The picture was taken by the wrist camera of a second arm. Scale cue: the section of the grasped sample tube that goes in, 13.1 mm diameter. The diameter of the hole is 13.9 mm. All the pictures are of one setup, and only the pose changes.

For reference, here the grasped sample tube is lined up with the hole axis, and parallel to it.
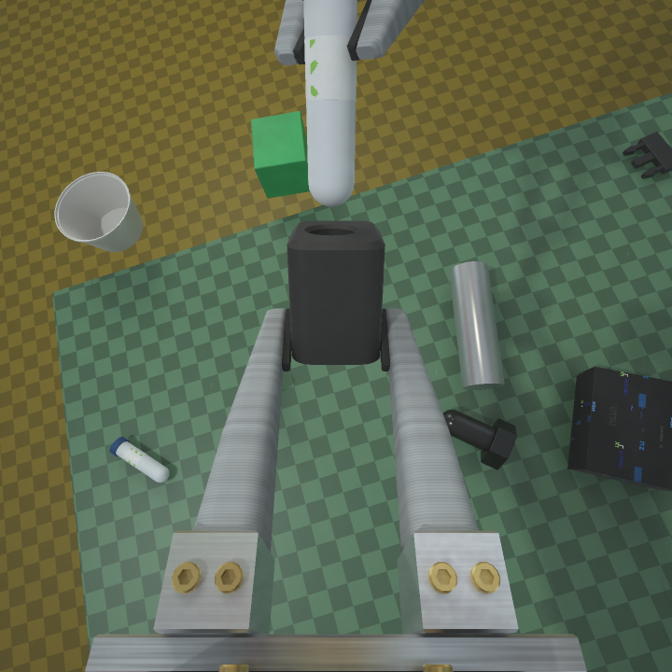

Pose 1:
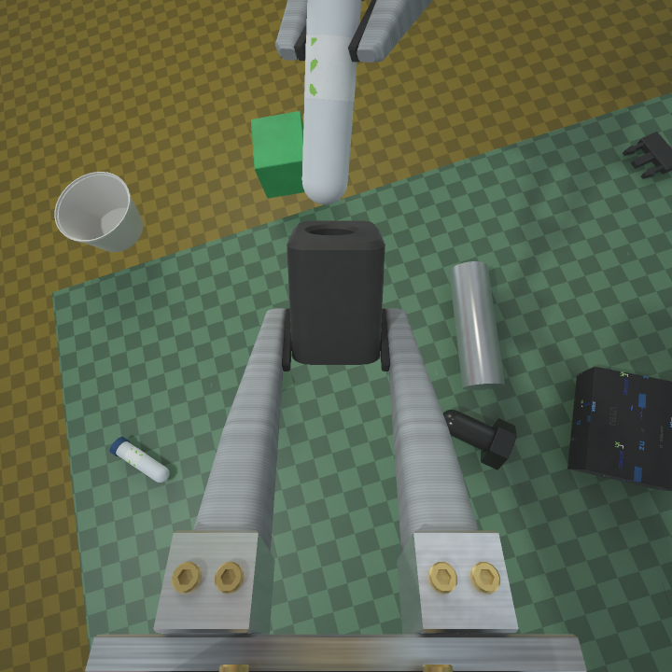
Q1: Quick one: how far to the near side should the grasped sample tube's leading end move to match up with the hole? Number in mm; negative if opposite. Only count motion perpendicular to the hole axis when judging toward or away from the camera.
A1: 1.5
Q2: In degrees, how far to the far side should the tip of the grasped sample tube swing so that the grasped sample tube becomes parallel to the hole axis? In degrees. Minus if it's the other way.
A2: -2
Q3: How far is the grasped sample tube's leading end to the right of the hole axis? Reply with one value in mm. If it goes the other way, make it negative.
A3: -2.2
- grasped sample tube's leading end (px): (323, 203)

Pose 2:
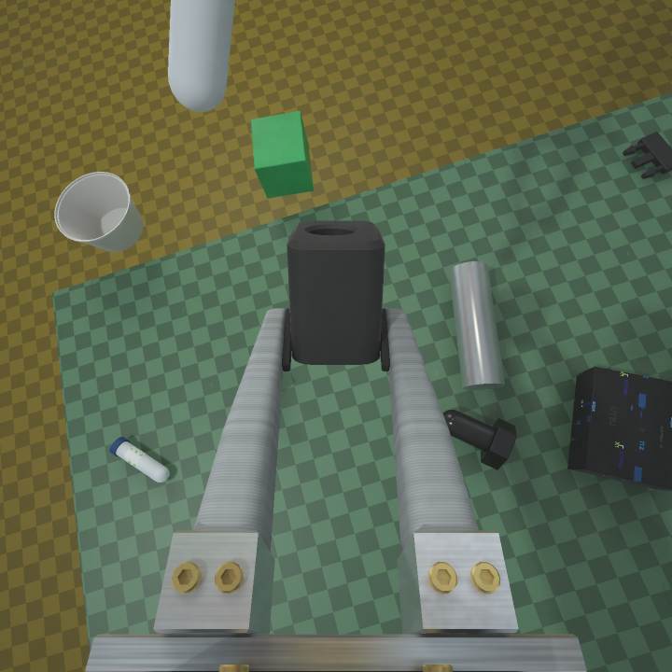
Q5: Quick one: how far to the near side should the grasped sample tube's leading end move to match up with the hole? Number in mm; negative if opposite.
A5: -6.2
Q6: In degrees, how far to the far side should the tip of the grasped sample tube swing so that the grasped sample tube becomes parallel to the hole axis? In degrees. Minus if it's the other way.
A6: -10
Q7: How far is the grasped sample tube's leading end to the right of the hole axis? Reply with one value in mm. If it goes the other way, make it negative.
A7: -34.2
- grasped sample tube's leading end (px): (195, 110)
